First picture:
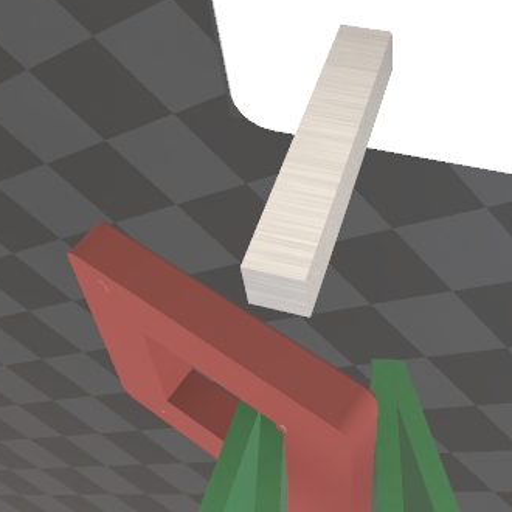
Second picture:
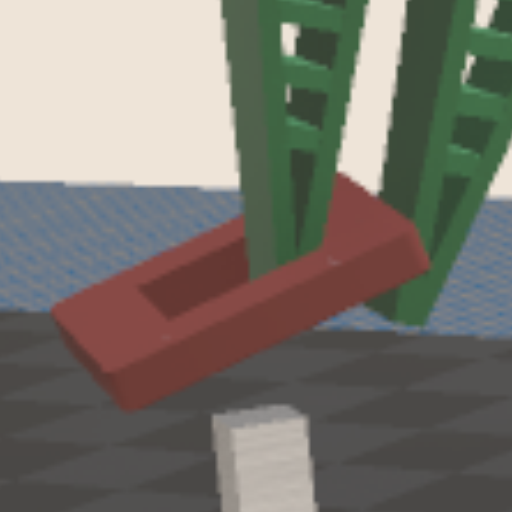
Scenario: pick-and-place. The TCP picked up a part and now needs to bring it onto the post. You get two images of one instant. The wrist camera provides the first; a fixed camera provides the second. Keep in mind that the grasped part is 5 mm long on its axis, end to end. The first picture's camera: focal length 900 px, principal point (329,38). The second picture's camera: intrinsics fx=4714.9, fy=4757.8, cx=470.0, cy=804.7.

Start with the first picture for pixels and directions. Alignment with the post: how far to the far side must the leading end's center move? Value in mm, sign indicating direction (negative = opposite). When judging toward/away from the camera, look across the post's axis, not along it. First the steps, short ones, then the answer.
The first picture: leading end at (242,375), post at (275,292)
The second picture: leading end at (244,309), post at (258,416)
Let g be the gap along the axis, d the offset away from the first picture's camera, and s the offset to the right in the first picture
s ≈ -0.3 mm
In the first picture it looks 10.6 mm out along the axis: 0.88 g + 0.47 d = 10.6
In the second picture it looks 12.4 mm out along the axis: 0.98 g - 0.21 d - 0.01 s = 12.4
Solving: g = 12.5 mm, d = -0.8 mm
Final answer: 0.8
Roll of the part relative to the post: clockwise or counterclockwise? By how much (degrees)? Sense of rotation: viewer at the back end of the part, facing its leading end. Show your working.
Across its leading end, its midline runs from (126,297) to (376,464)
Matched to the post, that would run from (128,301) to (376,461)
So it's rolled about 3° clockwise
Final answer: clockwise, 3°
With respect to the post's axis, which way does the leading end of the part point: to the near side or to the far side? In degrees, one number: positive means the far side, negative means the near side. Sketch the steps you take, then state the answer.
If it were straight, the part would be seen about 67° from end-on
It's seen about 74° from end-on
Its back end leans 74 - 67 = 7° to the far side, so its leading end points to the near side
Final answer: -7
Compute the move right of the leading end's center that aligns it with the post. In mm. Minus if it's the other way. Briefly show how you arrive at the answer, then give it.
Leading end at (242,375), post at (275,292)
Gap along the axis ≈ 12.5 mm
Pushed straight on, it lands at (274,288)
Its miss has a component of 2.2 px left
Scale that way ≈ 7.46 px/mm
Offset = 2.2 / 7.46 = 0.3 mm
Final answer: 0.3
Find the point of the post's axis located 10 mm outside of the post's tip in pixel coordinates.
(250,360)
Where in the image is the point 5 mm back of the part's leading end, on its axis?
(217,409)
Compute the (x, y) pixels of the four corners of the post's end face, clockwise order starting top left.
(240,266), (305,281), (310,317), (248,303)
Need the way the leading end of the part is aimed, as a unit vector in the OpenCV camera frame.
[0.55, -0.60, 0.58]
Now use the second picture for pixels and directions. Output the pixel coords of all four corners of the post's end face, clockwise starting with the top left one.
(211,415), (284,403), (305,417), (231,429)
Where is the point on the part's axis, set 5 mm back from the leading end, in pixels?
(228,270)
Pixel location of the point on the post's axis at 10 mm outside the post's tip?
(249,331)
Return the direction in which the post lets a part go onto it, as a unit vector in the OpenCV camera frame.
[0.09, 0.95, 0.29]
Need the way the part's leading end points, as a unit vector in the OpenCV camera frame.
[0.37, 0.85, 0.37]
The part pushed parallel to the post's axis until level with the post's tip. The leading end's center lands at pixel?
(256,414)
